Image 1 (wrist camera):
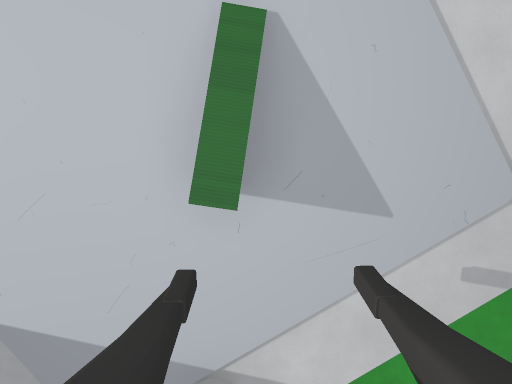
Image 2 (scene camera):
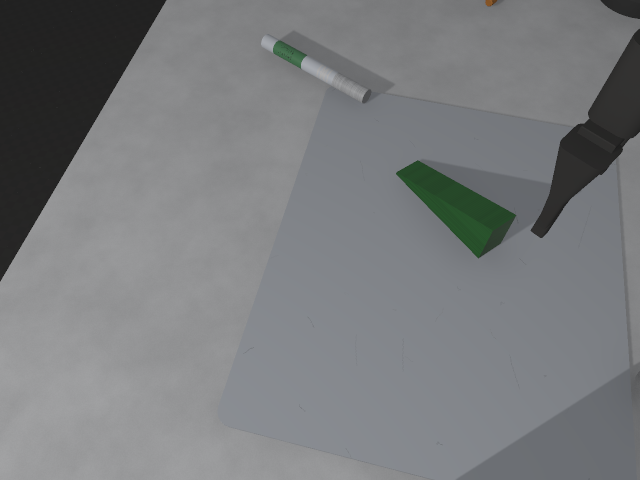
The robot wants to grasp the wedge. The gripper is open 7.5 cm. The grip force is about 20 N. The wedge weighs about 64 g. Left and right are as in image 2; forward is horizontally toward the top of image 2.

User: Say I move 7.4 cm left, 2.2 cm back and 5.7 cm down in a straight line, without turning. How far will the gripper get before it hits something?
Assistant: About 7.8 cm
